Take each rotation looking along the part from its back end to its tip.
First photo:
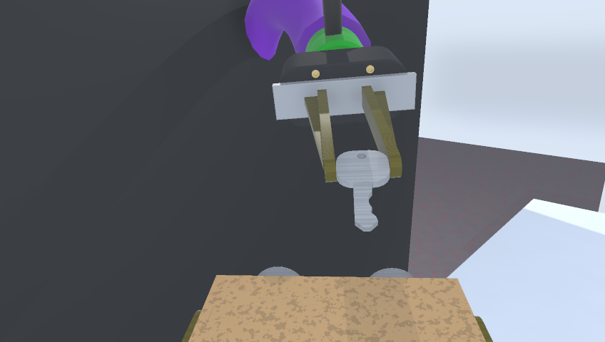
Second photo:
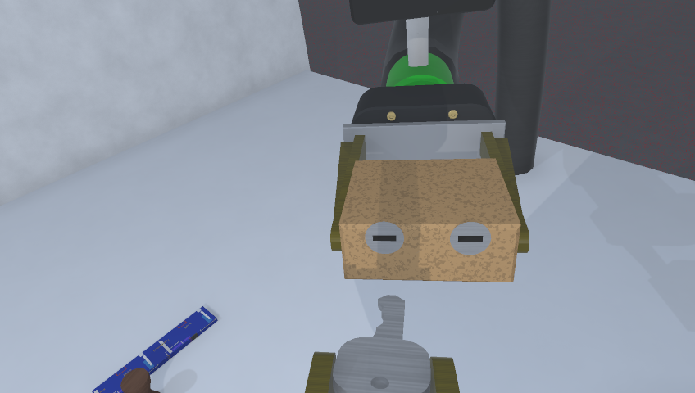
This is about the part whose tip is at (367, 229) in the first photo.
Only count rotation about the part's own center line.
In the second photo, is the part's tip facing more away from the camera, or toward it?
Away

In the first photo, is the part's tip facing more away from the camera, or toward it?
Toward

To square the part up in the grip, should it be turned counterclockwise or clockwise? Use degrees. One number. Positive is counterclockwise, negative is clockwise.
+0.3
